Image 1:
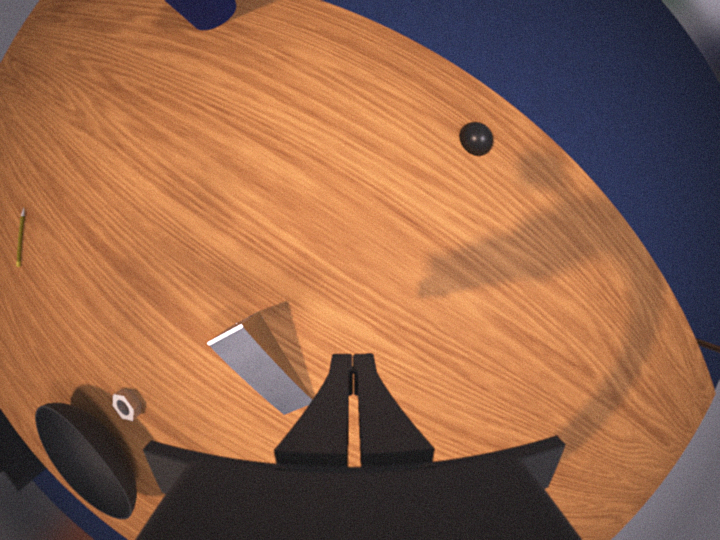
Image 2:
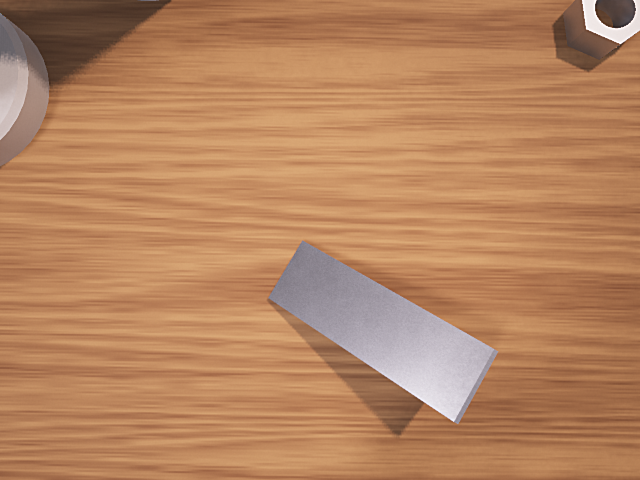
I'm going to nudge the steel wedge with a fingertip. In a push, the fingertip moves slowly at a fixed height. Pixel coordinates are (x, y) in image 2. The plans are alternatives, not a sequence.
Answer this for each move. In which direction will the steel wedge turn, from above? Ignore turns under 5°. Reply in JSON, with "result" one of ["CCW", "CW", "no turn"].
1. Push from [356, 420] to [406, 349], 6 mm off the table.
{"result": "CCW"}
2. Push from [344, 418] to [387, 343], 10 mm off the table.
{"result": "no turn"}
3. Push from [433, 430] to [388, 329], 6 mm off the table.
{"result": "CCW"}
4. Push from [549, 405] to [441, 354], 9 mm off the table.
{"result": "no turn"}
